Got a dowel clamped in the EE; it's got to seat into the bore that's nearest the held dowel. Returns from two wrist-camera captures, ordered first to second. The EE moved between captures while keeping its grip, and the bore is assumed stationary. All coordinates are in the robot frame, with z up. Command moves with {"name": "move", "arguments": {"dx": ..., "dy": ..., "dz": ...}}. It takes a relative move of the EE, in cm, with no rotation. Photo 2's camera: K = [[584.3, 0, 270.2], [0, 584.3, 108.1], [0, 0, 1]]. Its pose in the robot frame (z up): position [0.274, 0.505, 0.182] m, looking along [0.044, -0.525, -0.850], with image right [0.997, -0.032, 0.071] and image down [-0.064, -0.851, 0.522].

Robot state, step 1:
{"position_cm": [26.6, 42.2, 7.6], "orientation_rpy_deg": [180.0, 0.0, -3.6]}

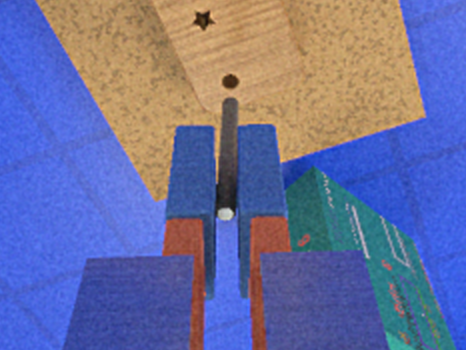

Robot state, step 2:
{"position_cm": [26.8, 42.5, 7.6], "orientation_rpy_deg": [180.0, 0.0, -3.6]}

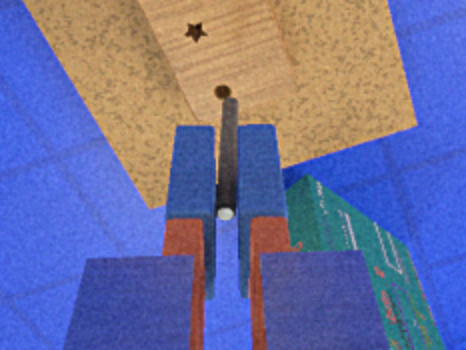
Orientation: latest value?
[180.0, 0.0, -3.6]

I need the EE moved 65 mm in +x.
{"name": "move", "arguments": {"dx": 6.5, "dy": 0.0, "dz": 0.0}}
